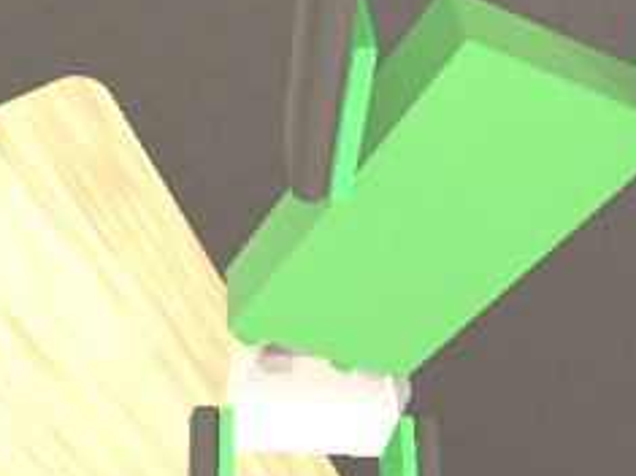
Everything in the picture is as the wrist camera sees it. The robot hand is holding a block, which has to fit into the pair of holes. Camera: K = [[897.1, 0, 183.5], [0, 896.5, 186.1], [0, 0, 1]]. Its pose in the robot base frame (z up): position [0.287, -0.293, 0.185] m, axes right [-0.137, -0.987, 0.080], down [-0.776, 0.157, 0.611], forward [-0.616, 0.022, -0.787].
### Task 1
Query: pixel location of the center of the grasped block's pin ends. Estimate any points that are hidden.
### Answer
x=293, y=348

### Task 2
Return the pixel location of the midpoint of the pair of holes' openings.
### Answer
x=323, y=358

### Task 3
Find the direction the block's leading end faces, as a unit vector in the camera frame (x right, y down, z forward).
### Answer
[-0.41, 0.64, 0.65]

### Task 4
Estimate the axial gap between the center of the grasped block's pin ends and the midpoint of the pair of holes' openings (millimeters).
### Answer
11.8 mm

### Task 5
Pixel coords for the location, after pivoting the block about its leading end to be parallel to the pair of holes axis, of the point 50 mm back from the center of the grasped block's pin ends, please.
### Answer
x=357, y=114

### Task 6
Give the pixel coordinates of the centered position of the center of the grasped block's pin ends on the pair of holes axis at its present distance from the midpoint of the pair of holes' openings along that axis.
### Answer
x=336, y=318

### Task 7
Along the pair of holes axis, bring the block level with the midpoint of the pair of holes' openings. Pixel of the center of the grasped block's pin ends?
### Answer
x=282, y=387

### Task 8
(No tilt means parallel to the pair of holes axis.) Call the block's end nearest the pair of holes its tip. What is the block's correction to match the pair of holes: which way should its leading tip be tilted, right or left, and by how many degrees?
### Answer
Right, 19 degrees

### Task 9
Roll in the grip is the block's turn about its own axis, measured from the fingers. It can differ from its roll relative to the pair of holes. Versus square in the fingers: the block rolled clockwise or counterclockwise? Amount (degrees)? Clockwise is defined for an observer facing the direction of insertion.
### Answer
0°

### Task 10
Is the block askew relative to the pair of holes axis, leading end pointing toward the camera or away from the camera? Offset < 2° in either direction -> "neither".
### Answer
toward

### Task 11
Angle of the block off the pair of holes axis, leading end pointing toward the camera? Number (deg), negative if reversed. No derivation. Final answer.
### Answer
7

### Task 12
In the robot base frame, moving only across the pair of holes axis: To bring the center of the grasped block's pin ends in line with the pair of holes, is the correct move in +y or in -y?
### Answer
-y

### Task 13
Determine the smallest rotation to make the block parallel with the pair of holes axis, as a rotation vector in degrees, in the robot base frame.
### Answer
[-2, 2, 20]

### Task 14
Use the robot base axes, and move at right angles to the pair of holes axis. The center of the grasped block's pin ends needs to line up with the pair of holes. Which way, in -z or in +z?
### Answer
-z

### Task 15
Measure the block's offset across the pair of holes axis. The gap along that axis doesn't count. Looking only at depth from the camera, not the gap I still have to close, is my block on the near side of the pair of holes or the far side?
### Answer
It's on the near side.

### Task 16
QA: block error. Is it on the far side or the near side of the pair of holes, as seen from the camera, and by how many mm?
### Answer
Near side, 8.5 mm

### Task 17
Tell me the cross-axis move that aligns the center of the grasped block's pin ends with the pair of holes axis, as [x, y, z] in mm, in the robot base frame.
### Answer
[-0.8, -8.1, -5.7]
